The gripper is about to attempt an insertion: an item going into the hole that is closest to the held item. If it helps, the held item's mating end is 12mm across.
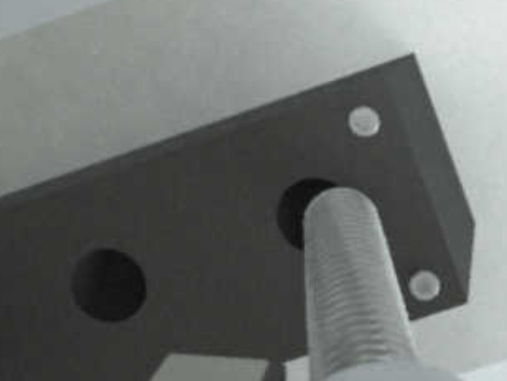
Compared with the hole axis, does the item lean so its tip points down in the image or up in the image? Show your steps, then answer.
Tip at x=341, y=221
30 mm back along its center line: x=354, y=306
If it were straight, that would be at x=296, y=289
The difference has a component of 19.3 px down in the image
At about 7.73 px/mm, that's 19.3 / 7.73 = 2.5 mm
Its rear end leans asin(2.5 / 30) = 5° that way, so its tip points up in the image
=> up
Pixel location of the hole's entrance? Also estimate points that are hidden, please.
x=315, y=216
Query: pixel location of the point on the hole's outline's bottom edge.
x=316, y=254
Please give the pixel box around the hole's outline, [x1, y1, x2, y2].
[276, 177, 354, 254]
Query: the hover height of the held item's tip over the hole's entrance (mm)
1.5 mm
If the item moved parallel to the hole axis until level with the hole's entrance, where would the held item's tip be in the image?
x=342, y=218
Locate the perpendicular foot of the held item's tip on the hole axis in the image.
x=313, y=218
